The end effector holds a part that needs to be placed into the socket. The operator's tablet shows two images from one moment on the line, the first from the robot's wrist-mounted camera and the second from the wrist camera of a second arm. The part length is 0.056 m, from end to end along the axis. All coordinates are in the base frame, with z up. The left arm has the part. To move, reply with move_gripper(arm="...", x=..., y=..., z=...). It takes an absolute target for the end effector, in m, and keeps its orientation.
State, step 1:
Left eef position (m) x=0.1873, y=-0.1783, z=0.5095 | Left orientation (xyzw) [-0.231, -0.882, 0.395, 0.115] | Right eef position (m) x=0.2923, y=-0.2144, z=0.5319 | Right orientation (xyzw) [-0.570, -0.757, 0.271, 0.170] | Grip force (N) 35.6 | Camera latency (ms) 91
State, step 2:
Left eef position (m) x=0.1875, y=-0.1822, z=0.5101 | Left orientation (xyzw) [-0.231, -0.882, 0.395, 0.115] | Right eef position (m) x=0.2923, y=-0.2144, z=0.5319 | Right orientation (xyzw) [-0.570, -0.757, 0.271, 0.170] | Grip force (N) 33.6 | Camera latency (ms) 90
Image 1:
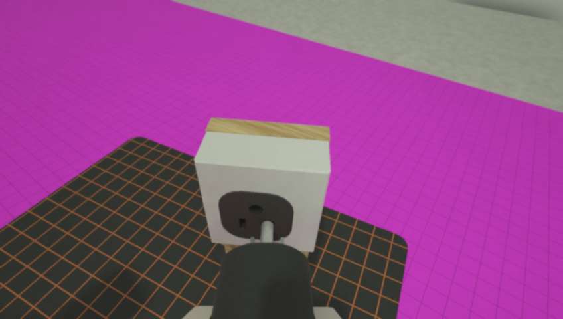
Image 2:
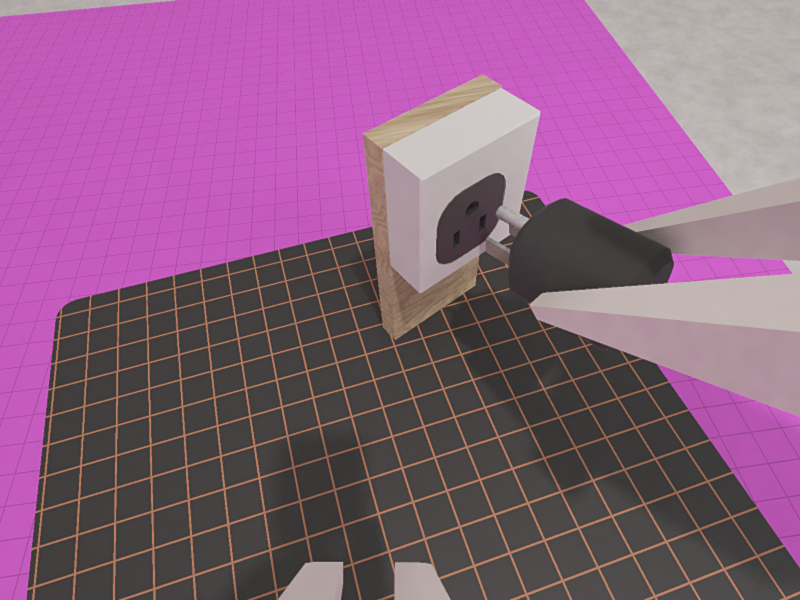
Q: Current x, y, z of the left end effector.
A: x=0.1875, y=-0.1822, z=0.5101

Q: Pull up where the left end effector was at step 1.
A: x=0.1873, y=-0.1783, z=0.5095
